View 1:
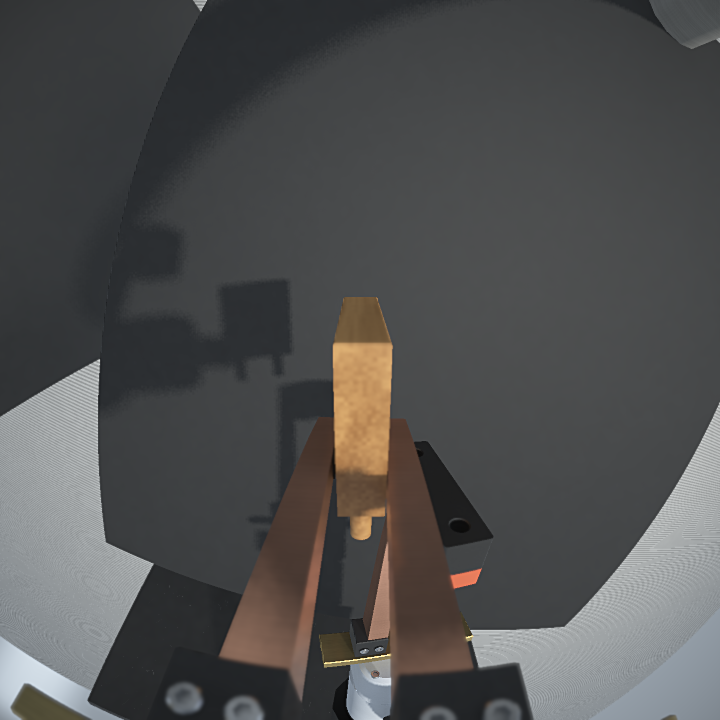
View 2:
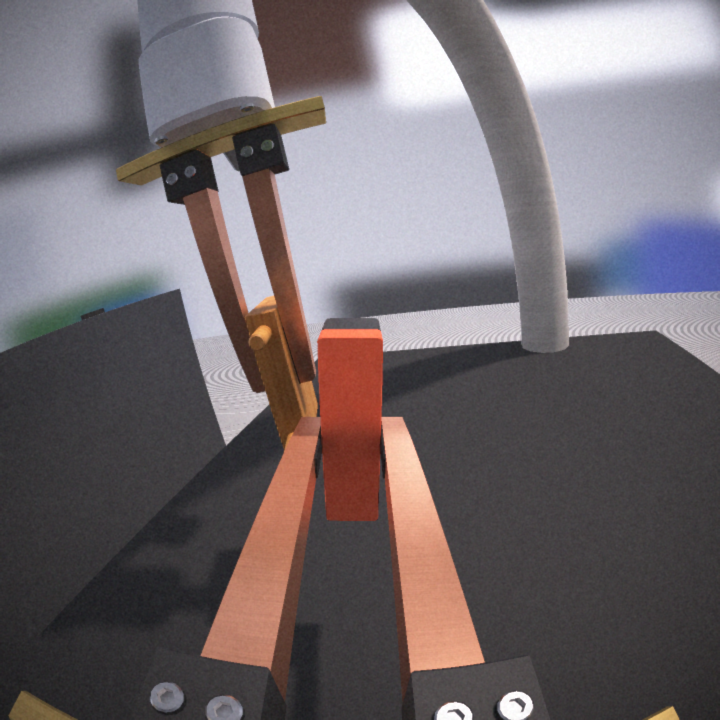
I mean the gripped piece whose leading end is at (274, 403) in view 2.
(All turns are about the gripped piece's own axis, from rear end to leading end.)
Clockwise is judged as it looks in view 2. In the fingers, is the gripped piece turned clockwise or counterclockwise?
Clockwise

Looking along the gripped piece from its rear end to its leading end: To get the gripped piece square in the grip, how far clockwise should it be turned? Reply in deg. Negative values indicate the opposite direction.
+2

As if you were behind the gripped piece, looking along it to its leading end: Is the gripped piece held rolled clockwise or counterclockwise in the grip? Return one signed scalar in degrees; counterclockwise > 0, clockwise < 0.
+2
